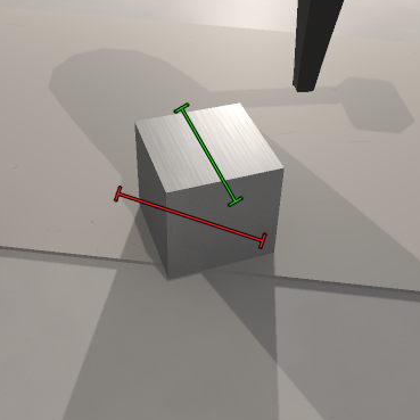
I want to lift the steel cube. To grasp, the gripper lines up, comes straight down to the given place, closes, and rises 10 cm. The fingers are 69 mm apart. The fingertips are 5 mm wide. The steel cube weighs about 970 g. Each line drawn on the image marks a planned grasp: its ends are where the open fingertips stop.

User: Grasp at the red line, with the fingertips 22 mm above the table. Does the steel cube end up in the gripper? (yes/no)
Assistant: no
